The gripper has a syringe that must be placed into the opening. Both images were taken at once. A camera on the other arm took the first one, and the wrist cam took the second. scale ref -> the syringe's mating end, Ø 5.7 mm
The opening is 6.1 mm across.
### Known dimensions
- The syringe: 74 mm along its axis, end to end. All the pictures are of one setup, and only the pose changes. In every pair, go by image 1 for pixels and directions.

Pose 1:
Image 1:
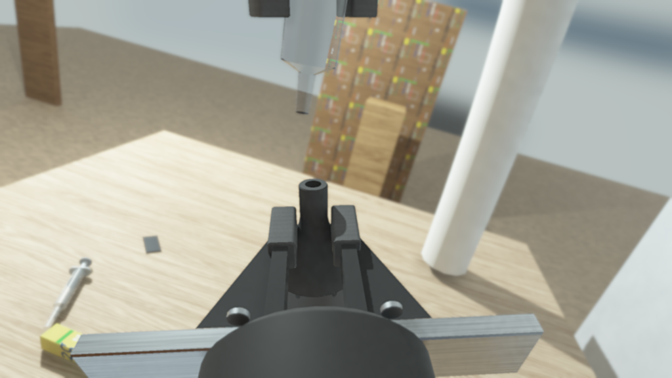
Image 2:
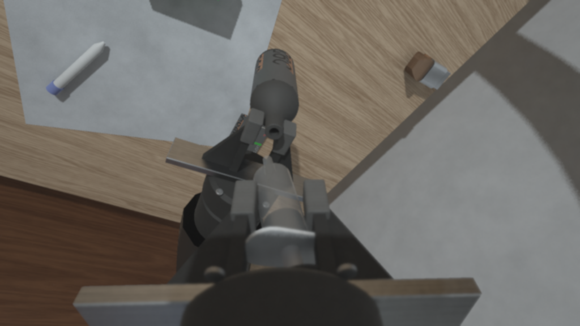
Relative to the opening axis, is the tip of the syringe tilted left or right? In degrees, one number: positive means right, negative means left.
-9.3

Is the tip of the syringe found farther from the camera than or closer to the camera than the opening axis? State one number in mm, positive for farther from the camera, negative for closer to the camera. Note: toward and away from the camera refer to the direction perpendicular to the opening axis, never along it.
-1.3

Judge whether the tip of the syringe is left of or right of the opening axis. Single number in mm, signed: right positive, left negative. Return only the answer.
-3.1

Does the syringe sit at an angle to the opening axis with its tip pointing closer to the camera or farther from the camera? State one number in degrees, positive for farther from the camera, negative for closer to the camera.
-3.5

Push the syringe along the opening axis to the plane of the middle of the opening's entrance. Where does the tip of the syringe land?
x=304, y=185

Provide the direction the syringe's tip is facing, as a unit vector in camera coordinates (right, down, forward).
[-0.16, 0.91, 0.37]

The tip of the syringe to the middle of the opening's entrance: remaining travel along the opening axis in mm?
26.7 mm

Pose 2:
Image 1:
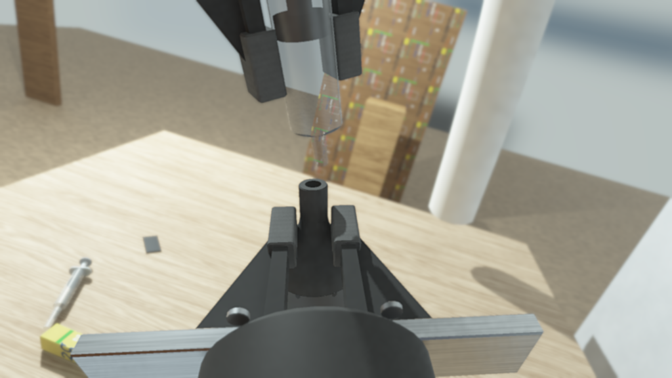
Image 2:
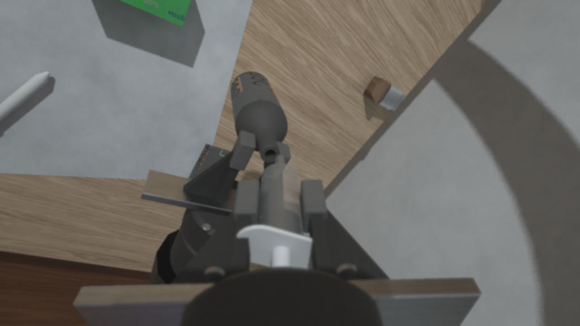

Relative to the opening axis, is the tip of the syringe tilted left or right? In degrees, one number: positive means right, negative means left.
+6.5

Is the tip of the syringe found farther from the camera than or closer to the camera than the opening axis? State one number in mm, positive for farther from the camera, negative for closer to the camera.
+2.5

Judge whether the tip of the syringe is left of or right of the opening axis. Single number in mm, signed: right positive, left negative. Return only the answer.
+3.3

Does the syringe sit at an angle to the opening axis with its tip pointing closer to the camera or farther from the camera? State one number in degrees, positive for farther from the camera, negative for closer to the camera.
+9.2

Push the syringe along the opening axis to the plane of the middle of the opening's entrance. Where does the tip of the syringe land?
x=321, y=181

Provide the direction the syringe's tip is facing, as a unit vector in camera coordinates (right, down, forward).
[0.10, 0.81, 0.58]

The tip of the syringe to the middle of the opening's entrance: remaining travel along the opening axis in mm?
7.0 mm

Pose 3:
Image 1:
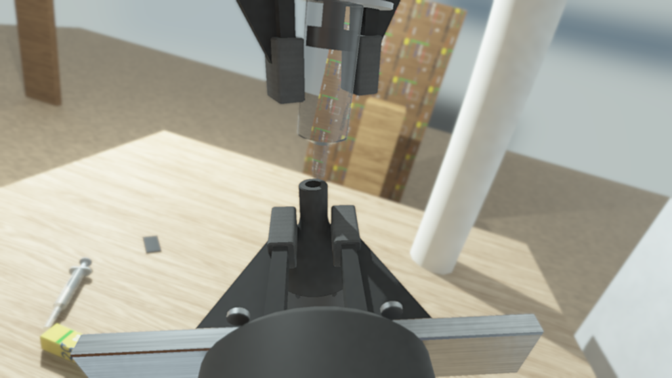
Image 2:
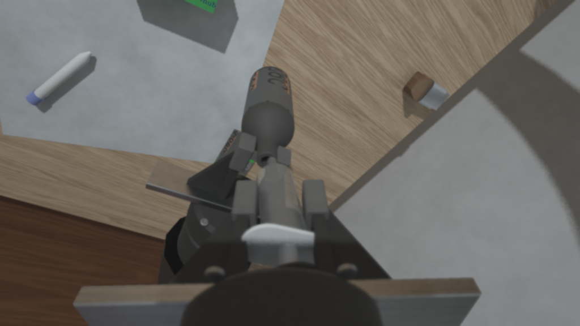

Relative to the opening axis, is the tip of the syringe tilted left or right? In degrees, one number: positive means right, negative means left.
-5.9

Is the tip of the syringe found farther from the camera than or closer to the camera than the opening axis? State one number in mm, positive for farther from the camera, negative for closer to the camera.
+2.6

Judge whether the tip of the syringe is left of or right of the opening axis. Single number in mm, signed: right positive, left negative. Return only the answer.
+2.0

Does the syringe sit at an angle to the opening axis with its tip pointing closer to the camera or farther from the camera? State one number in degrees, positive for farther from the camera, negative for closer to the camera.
-2.7

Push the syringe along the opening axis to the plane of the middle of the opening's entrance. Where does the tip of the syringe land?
x=318, y=180

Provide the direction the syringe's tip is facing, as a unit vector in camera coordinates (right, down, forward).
[-0.11, 0.91, 0.39]

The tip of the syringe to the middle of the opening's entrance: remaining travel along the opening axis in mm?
1.9 mm

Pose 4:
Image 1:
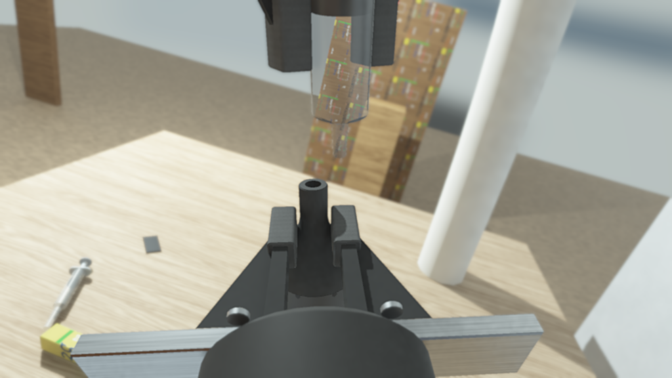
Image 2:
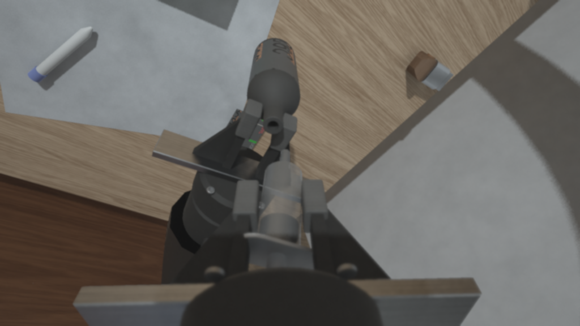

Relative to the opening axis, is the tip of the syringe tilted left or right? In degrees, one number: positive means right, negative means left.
+0.6

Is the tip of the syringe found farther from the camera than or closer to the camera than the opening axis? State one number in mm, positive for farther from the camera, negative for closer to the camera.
-4.6

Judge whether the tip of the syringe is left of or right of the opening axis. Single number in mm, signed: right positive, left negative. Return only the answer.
+9.4

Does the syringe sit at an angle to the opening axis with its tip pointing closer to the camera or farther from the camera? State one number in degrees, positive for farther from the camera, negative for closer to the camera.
+8.7

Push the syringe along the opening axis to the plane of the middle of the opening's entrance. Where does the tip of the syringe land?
x=339, y=189

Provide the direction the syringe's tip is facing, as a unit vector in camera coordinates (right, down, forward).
[0.00, 0.82, 0.57]

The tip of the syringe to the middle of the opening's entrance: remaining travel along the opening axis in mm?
13.0 mm

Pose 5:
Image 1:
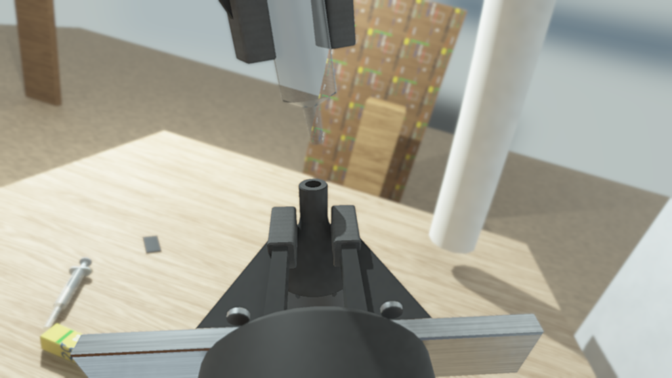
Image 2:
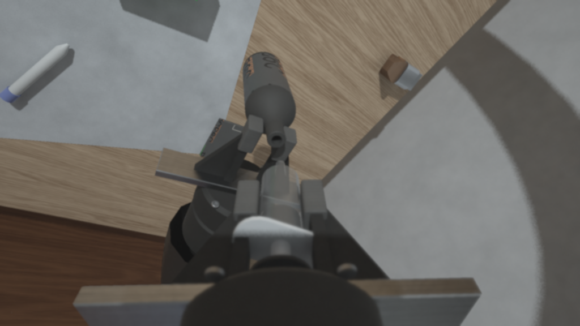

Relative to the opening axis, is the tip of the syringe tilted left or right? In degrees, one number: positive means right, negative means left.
+8.5

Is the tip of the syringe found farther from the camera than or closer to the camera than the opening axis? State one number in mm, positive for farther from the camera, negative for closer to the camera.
-3.8

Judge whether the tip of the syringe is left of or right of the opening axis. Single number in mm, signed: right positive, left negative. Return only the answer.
+1.8

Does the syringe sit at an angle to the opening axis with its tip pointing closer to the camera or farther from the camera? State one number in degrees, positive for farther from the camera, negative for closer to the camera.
-2.8

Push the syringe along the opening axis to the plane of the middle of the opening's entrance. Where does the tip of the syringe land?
x=318, y=188

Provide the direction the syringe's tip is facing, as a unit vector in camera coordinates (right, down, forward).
[0.14, 0.90, 0.40]

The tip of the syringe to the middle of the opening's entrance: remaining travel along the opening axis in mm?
17.1 mm
